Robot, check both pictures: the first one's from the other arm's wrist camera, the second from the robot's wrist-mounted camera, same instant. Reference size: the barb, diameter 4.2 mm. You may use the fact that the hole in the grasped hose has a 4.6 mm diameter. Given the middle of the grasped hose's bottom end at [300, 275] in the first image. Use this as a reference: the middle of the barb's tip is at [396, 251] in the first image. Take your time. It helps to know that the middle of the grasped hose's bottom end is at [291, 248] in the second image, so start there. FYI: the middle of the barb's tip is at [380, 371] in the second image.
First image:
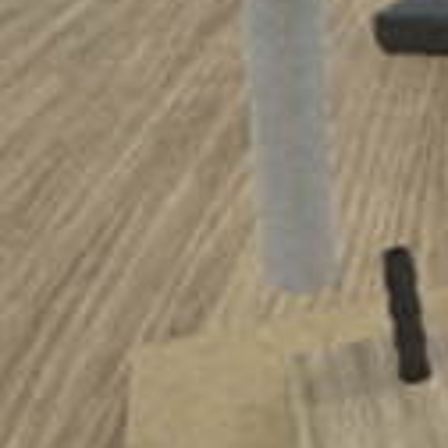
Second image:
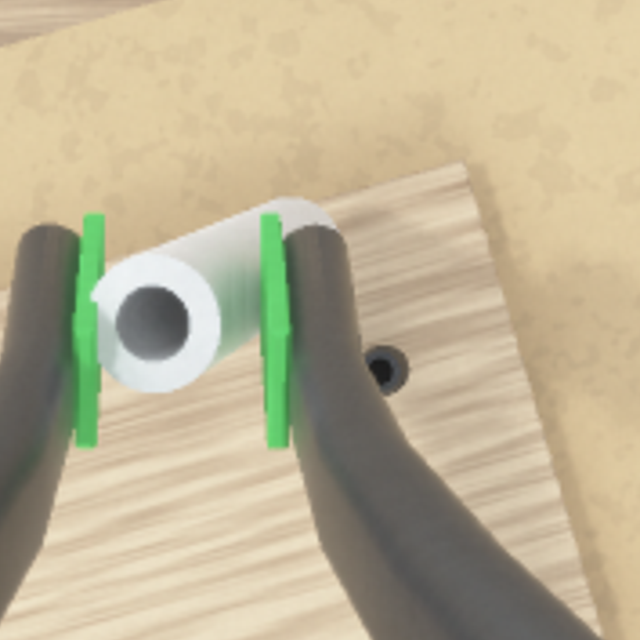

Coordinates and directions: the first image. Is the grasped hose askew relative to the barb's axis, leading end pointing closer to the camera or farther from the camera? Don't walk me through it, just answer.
Farther
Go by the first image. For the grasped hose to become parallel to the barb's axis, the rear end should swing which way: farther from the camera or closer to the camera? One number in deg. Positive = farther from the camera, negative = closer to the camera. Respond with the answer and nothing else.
7.2
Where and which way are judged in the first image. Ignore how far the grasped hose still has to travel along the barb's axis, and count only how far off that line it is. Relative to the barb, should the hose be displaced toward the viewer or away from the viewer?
Away from the viewer
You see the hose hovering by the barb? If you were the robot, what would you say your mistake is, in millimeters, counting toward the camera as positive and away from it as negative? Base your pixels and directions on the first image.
+4.7 mm
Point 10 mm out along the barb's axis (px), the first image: [384, 172]
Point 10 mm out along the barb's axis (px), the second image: [376, 372]
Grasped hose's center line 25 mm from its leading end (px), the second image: [235, 278]
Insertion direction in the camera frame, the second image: [0.12, 0.13, 0.98]
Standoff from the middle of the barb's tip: 1.3 mm
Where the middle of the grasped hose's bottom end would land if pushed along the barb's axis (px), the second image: [292, 249]
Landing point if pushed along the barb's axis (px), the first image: [302, 285]
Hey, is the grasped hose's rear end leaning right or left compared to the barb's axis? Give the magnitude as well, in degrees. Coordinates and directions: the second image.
5.7° left
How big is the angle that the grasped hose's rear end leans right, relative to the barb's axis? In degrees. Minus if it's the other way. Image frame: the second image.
-5.7
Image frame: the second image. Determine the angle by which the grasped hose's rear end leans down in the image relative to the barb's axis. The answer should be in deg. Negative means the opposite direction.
7.2
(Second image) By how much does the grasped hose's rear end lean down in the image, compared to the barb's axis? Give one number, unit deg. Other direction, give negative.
7.2
